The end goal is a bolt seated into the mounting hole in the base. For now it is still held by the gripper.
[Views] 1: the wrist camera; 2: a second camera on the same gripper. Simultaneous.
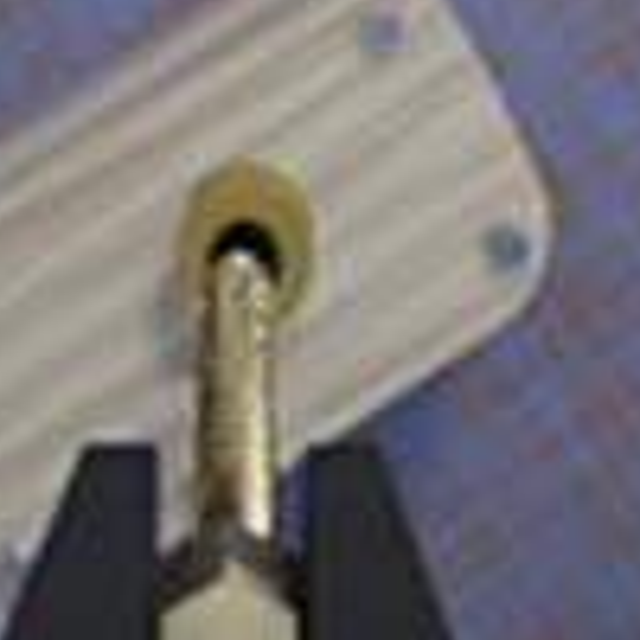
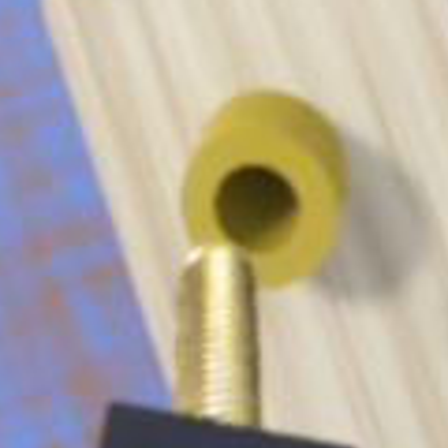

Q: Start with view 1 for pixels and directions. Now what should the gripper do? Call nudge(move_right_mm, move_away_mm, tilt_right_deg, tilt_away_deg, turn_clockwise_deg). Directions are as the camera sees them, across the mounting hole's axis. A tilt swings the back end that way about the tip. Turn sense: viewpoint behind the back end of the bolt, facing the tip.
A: nudge(0.7, 1.0, -1, -11, 0)
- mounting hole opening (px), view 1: [244, 260]
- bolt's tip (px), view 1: [235, 290]
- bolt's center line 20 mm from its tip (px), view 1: [232, 450]
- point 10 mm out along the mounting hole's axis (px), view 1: [243, 304]
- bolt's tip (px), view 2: [218, 281]
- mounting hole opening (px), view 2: [257, 208]
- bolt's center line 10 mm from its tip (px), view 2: [217, 365]
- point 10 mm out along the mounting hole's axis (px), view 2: [233, 277]
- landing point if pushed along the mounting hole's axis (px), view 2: [242, 213]
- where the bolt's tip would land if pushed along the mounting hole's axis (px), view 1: [237, 248]
